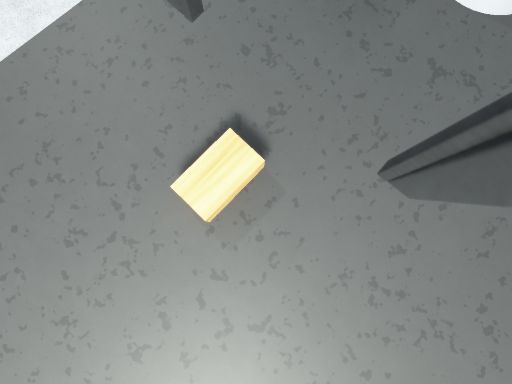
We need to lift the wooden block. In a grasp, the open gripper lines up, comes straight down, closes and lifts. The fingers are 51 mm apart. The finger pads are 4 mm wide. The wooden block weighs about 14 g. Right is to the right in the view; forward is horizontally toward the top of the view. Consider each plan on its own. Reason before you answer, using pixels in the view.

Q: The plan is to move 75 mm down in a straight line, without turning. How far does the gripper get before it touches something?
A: Path of the gripper's tip: (286, 89) to (268, 169)
Height above the table: 125 mm to 49 mm
Nothing is in the way.
Answer: All the way

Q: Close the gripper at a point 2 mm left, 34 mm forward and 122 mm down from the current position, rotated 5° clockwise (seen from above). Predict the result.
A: Open fingertips: (235, 108) and (289, 162)
Their height above the table: 2 mm
Way in: clear.
Between the pads: nothing. They close 11 mm to the side of it.
Answer: The fingers miss it, and close on air.

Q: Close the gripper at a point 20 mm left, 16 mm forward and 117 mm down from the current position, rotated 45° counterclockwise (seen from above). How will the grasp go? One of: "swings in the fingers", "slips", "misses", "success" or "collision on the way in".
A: Open fingertips: (192, 162) and (273, 157)
Their height above the table: 7 mm
Way in: clear.
The fingers overlap it by 9 mm from their tips.
They meet a corner or a slope.
That's too steep for friction to hold.
Answer: slips

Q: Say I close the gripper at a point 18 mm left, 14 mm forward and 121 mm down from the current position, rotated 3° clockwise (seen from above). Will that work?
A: Open fingertips: (209, 138) and (266, 192)
Their height above the table: 3 mm
Way in: clear.
The fingers overlap it by 13 mm from their tips.
Width at the pads: 29 mm
Once gripped, the pads press on it head-on.
Weight: about 14 g
Center of mass: (219, 176), 13 mm horizontally from the middle of where it's gripped
The pads can hold that.
Answer: Yes

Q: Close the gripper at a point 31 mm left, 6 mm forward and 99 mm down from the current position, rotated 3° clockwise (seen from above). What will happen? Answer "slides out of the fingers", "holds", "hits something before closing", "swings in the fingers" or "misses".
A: Open fingertips: (179, 138) and (243, 200)
Their height above the table: 25 mm
Way in: clear.
Between the pads: nothing. They close 9 mm short of it.
Answer: misses

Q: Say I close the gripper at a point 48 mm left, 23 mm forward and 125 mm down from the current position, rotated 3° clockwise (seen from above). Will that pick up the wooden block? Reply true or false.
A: Open fingertips: (166, 127) and (220, 178)
Their height above the table: -1 mm
Way in: a finger hits the wooden block at (221, 174).
Answer: false

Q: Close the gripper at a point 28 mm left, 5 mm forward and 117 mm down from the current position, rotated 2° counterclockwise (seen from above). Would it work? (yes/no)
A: Open fingertips: (189, 151) and (252, 201)
Their height above the table: 8 mm
Way in: clear.
The fingers overlap it by 8 mm from their tips.
Width at the pads: 29 mm
Once gripped, the pads press on it about 5° from head-on.
Weight: about 14 g
Center of mass: (219, 176), 0 mm horizontally from the middle of where it's gripped
The pads can hold that.
Answer: yes

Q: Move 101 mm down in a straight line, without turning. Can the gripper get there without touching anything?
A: Path of the gripper's tip: (286, 89) to (266, 179)
Height above the table: 125 mm to 24 mm
Nothing is in the way.
Answer: Yes.
